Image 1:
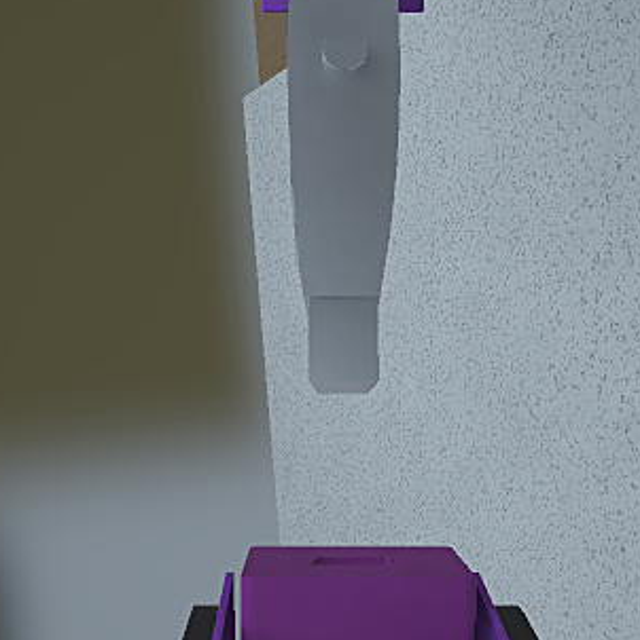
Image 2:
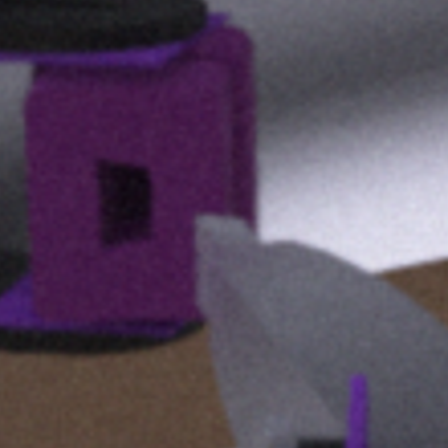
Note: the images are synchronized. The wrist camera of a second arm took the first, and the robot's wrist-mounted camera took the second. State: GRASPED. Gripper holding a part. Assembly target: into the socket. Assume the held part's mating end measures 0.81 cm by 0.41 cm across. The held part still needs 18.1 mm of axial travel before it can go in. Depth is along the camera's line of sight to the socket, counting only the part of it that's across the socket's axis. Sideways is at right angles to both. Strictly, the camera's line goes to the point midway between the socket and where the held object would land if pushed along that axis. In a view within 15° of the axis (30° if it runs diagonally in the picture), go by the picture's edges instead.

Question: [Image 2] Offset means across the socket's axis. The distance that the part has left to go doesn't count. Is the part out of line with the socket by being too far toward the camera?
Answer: Yes

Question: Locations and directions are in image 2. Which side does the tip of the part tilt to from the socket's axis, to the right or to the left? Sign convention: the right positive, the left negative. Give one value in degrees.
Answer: -18
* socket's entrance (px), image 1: [354, 560]
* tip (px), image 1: [343, 388]
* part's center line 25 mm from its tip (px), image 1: [342, 197]
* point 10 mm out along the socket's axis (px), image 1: [354, 466]
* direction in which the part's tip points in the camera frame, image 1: [-0.01, 0.95, -0.32]
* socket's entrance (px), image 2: [125, 205]
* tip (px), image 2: [219, 256]
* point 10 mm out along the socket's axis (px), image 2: [110, 237]
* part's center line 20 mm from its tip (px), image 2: [283, 334]
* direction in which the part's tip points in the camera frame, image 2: [-0.33, -0.19, 0.93]
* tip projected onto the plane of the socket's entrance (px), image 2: [236, 196]
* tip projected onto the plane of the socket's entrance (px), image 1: [342, 543]

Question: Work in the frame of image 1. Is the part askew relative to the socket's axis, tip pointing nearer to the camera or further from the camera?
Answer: nearer
